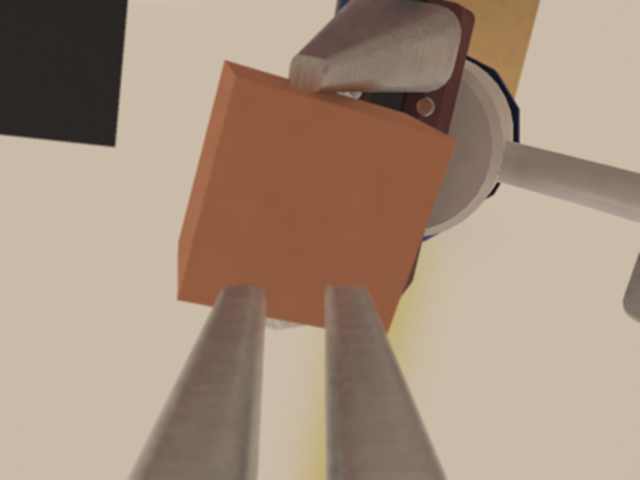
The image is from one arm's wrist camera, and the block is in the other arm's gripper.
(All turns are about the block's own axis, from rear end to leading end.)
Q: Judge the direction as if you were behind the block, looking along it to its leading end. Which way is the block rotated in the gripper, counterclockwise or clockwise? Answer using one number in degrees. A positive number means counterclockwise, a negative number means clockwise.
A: 7
